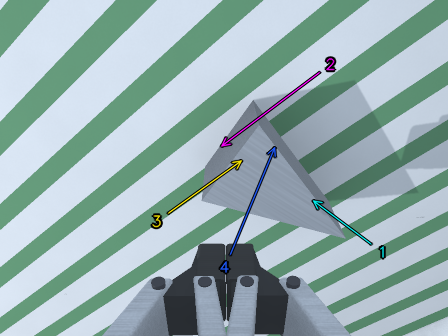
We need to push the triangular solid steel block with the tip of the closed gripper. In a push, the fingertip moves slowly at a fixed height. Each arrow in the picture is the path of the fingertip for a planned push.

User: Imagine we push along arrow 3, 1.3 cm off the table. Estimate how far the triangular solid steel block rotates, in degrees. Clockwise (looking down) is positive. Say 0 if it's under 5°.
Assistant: 45
